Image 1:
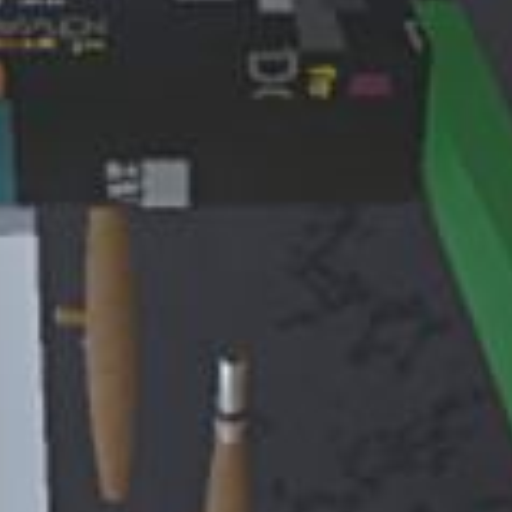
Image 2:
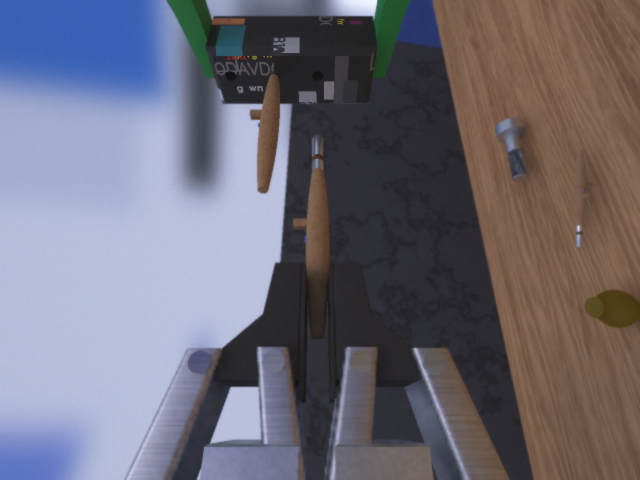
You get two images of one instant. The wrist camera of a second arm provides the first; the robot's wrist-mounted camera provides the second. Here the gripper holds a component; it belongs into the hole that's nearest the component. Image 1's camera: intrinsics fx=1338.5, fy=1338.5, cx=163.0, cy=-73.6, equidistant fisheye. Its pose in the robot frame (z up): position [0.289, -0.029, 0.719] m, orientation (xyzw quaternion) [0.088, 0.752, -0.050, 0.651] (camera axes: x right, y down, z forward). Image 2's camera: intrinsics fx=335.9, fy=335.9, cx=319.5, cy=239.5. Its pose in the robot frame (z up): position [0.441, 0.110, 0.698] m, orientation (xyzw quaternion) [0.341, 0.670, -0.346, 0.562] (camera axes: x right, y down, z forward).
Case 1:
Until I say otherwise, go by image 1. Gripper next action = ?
Shift the component 2.3 mm toward the camera. Then guide it straight in.
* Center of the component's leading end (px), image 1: (232, 357)
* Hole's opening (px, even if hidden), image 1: (237, 176)
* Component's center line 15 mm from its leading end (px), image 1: (229, 440)
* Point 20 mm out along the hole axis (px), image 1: (234, 308)
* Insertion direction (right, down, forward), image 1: [0.00, -0.95, -0.31]
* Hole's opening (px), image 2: (317, 76)
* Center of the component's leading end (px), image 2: (317, 138)
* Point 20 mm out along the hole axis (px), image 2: (317, 113)
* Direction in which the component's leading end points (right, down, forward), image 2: [0.00, -0.88, 0.48]
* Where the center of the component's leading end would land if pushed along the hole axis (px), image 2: (318, 81)
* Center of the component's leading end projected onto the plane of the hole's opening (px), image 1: (237, 168)
